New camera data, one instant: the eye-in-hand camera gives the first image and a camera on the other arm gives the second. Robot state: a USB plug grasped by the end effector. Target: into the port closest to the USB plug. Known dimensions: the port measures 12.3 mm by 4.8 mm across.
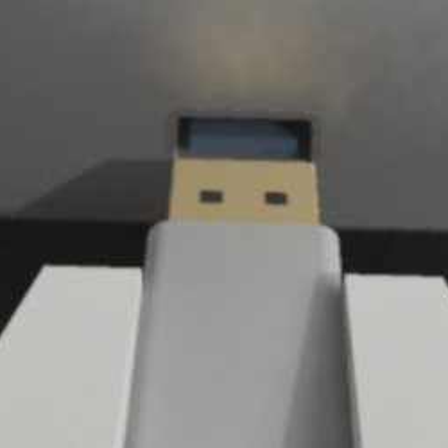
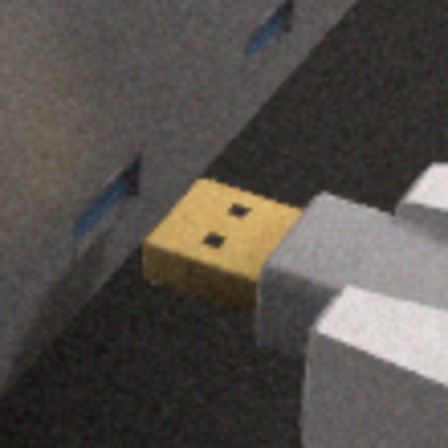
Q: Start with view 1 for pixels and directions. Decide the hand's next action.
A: It's lined up and straight, so slide it straight in.

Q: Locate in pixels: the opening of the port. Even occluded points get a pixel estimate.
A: (243, 140)

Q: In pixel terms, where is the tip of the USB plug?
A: (244, 181)

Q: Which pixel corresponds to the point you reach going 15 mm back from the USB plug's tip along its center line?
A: (241, 291)

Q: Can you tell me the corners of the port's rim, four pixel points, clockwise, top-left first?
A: (174, 116), (313, 119), (311, 165), (174, 161)

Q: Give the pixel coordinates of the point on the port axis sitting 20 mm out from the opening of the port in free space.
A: (240, 279)

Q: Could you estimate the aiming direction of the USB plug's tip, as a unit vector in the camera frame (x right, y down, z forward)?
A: [0.04, -0.43, 0.90]

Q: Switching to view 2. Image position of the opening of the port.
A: (108, 207)

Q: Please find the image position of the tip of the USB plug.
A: (170, 226)

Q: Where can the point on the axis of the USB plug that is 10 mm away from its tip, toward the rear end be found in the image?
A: (266, 259)

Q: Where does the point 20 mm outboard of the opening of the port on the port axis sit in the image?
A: (299, 271)

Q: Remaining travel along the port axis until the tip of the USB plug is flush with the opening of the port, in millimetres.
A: 6.6 mm

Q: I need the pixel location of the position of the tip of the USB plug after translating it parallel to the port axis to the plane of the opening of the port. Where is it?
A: (109, 206)

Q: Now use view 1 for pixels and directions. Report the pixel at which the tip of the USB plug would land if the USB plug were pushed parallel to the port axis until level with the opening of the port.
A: (244, 140)

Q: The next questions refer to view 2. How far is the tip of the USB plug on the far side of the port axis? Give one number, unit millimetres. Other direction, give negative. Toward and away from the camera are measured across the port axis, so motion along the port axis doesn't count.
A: 0.1

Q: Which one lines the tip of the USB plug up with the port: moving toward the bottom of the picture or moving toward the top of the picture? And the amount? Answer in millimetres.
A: Down, 0.1 mm

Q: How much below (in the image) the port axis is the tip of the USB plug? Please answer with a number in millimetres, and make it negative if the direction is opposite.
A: -0.1
